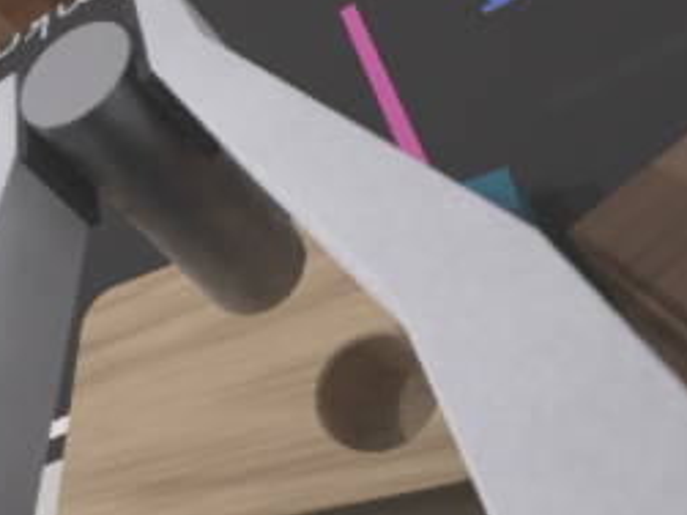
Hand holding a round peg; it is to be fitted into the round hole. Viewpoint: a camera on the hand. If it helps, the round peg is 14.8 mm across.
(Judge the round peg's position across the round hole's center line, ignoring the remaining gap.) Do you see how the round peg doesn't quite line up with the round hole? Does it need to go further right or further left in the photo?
It needs to go further right.

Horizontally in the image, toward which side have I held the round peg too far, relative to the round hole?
The left.

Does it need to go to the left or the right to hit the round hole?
right

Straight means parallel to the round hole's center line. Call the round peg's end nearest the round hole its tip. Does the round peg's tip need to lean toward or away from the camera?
It needs to lean toward the camera.

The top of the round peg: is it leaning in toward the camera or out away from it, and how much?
In toward the camera, 8.6 degrees

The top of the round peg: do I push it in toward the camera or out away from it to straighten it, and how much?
Out away from the camera, 8.6 degrees

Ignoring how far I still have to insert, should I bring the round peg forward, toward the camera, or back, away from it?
I should bring it forward.

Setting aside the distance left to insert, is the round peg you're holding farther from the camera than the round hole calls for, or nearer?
Farther

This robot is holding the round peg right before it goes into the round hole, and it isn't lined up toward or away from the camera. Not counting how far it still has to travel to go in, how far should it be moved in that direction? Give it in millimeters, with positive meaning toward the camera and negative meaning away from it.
+6.8 mm
